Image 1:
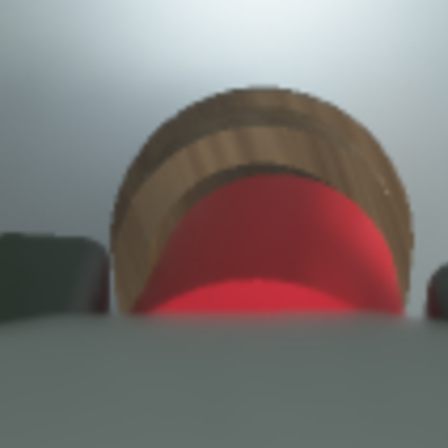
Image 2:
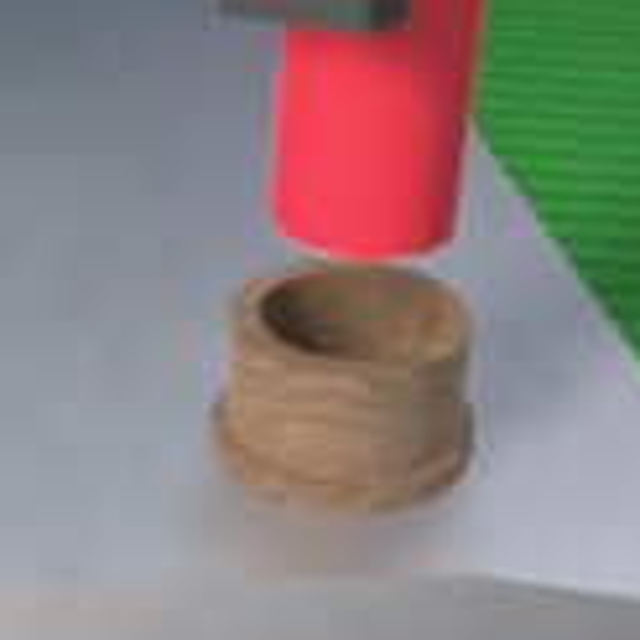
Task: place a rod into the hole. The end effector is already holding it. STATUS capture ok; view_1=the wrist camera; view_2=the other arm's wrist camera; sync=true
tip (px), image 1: [275, 296]
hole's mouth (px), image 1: [261, 276]
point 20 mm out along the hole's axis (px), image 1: [261, 321]
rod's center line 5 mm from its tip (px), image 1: [274, 307]
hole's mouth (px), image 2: [350, 314]
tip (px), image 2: [362, 217]
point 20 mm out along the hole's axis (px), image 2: [359, 182]
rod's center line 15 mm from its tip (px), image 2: [373, 112]
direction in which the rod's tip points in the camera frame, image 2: [-0.08, 0.79, 0.61]
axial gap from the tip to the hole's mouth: 16 mm
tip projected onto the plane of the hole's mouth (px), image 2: [355, 321]
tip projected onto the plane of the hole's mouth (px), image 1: [274, 262]
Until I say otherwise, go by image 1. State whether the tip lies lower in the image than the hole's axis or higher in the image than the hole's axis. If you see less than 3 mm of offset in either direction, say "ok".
ok
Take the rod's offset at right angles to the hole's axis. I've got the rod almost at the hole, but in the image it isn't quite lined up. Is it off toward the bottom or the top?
top
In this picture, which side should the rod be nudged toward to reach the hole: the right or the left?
It should be nudged toward the left.
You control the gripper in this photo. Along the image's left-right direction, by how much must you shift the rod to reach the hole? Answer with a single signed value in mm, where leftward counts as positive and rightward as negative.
+1 mm
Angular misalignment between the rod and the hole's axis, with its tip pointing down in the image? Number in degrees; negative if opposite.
1
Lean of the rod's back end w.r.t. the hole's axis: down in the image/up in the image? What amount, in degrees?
up, 1 degree
